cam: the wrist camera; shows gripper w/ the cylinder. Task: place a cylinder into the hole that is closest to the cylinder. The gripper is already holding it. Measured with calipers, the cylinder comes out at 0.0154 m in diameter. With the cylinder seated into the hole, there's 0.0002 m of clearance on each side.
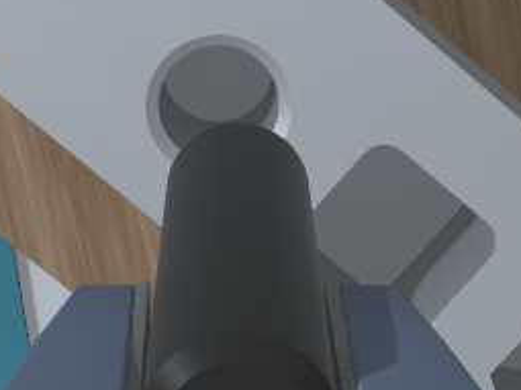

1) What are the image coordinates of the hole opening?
[218, 107]
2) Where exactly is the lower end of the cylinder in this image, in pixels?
[237, 186]
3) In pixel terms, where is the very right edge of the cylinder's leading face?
[292, 186]
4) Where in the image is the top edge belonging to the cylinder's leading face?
[238, 134]
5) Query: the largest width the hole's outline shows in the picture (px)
122 px
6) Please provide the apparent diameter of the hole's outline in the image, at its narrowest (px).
118 px
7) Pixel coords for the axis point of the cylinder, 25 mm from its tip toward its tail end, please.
[238, 263]
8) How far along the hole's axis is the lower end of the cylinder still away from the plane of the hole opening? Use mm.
Hard to tell from nearly end-on: roughly 21 to 46 mm. A look from the side would settle it.
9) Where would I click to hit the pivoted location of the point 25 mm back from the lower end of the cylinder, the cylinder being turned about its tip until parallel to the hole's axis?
[242, 253]
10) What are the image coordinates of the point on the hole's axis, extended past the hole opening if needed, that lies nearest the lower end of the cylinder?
[221, 187]
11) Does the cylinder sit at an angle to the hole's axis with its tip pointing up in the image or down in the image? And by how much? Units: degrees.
up, 2°
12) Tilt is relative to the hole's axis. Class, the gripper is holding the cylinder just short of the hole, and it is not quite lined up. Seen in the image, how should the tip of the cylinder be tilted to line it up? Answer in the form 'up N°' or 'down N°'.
down 2°
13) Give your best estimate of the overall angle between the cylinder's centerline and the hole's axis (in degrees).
3°
